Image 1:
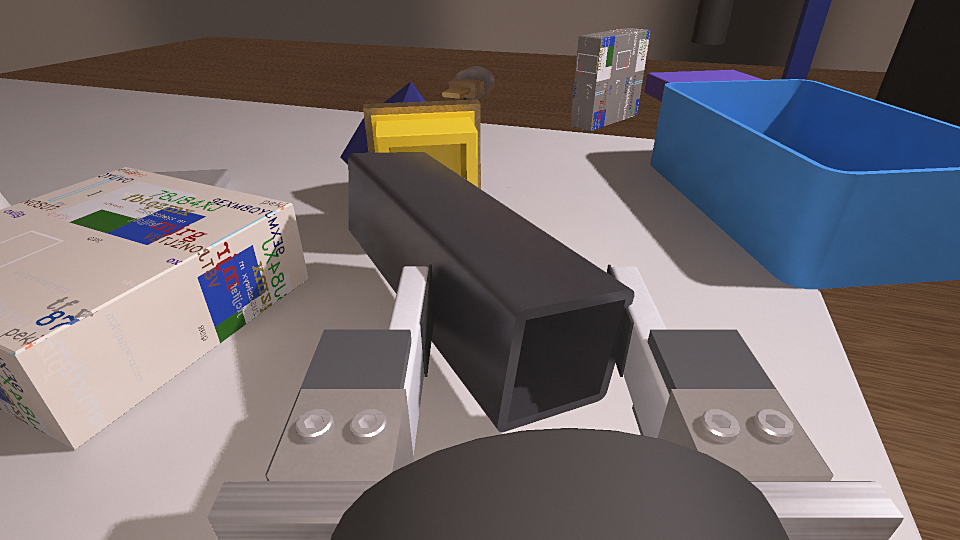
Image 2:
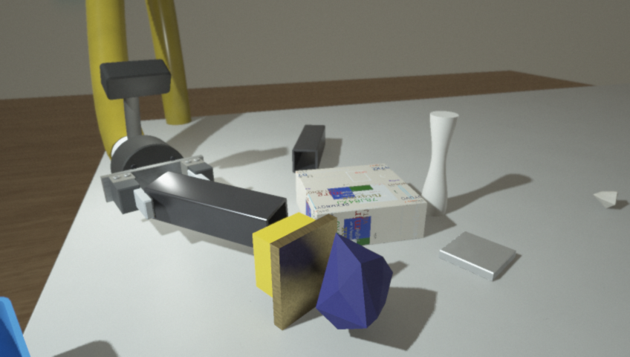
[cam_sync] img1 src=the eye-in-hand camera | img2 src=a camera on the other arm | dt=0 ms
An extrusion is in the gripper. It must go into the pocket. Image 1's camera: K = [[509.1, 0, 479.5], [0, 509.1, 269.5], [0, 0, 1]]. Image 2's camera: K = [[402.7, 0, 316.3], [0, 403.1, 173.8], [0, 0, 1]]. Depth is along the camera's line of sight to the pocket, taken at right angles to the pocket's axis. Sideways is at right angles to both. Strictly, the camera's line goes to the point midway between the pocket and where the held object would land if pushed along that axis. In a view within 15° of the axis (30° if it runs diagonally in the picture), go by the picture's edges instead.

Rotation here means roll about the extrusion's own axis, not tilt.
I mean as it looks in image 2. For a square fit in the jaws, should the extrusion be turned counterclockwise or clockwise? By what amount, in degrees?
7.4 degrees clockwise
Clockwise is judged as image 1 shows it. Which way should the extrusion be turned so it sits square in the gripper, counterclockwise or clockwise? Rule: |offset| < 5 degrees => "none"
counterclockwise
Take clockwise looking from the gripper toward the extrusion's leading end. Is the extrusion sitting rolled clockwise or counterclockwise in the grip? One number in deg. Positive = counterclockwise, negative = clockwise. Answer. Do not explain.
-7.4
